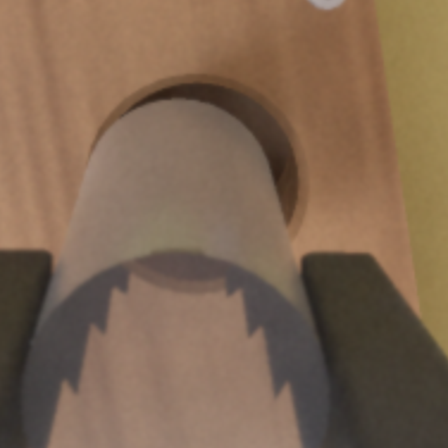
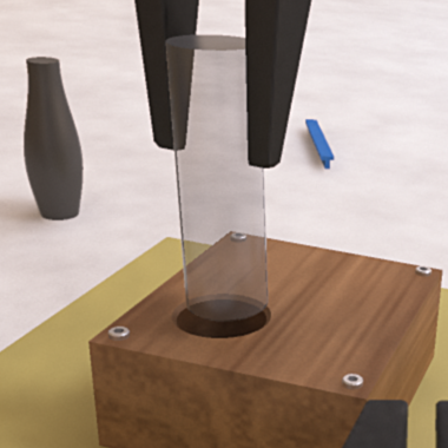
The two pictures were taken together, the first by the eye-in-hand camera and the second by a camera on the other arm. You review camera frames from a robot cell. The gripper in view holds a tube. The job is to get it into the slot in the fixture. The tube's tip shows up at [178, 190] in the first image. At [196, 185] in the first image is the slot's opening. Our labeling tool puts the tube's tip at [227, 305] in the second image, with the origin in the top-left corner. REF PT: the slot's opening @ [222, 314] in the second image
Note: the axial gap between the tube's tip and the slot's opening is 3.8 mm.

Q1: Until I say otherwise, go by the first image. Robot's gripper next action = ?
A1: Tilt the tube's tail end 2 deg left, pivoting on its tip. Move the tube 2.1 mm right. Then slide it straight in.
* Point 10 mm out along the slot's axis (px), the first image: [194, 203]
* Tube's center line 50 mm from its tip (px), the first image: [176, 313]
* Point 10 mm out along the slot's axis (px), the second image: [221, 283]
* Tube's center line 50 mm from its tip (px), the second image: [218, 130]
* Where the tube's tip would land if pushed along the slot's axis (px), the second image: [228, 317]
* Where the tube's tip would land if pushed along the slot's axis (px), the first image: [179, 183]
